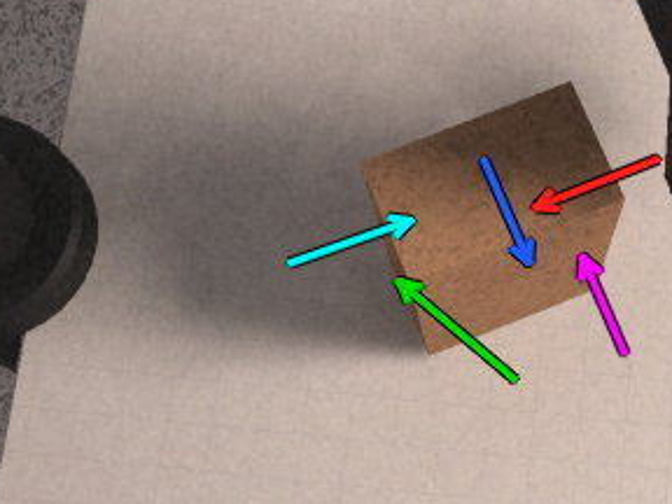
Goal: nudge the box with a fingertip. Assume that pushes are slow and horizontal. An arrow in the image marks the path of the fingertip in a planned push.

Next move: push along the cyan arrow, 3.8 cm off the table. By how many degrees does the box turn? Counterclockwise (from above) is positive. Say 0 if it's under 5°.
-7
